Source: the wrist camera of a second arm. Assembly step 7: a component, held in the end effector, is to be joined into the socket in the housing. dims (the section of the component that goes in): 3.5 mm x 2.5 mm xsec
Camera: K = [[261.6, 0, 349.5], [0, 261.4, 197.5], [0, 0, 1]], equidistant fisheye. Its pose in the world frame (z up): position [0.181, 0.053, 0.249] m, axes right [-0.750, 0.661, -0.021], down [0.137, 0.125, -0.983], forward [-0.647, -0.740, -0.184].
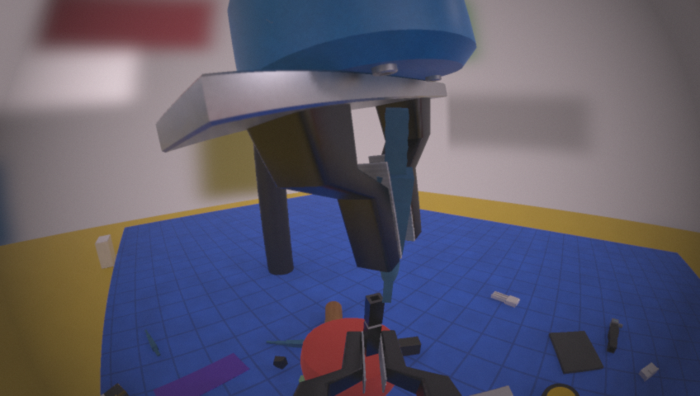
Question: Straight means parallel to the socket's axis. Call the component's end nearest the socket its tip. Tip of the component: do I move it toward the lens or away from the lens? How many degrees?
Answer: Toward the lens, 10°
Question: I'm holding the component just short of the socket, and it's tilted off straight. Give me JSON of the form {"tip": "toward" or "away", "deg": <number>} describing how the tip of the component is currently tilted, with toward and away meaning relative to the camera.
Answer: {"tip": "away", "deg": 10}
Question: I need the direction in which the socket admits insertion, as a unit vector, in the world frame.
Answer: [-0.08, -0.14, -0.99]
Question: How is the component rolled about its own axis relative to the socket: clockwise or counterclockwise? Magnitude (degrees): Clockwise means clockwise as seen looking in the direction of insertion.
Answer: Unclear from this view: somewhere between 31 degrees clockwise and 12 degrees counterclockwise. A closer look or another angle would help.
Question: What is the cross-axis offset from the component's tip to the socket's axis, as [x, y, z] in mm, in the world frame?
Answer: [1.0, -5.3, 0.7]
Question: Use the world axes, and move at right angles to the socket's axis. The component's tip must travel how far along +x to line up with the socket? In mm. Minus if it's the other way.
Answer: 1.0
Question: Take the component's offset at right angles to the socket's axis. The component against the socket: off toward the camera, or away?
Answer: toward the camera
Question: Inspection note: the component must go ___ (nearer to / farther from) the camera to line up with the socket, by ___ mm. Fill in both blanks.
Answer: Farther from, 2.7 mm
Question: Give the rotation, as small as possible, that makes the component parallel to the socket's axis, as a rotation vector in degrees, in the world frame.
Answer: [6, -9, 1]
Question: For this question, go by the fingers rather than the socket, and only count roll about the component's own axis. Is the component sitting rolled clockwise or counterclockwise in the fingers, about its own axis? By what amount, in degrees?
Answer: Hard to tell from this view: somewhere between 6 degrees counterclockwise and 48 degrees counterclockwise. A closer look or another angle would help.
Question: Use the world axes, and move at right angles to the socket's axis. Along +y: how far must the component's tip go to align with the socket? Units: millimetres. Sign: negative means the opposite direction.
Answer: -5.3
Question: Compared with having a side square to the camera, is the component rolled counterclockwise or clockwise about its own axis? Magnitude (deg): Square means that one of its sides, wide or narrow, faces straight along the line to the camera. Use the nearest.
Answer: Can't tell exactly from this view: probably between 28 degrees clockwise and 14 degrees counterclockwise. I'd look again from closer, or from another side.
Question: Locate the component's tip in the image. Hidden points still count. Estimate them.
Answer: (386, 300)
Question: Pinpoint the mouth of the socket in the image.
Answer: (375, 298)
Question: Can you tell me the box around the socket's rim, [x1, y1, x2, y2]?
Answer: [369, 295, 380, 301]
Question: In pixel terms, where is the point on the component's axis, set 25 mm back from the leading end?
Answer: (390, 255)
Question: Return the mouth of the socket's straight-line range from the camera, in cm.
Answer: 11.0 cm
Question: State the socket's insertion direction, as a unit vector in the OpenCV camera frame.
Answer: [-0.01, 0.94, 0.34]
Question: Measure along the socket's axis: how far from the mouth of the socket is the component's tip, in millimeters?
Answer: 1.6 mm
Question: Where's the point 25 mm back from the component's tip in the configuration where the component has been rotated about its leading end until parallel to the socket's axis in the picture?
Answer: (392, 247)
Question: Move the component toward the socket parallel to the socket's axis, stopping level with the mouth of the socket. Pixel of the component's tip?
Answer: (386, 303)
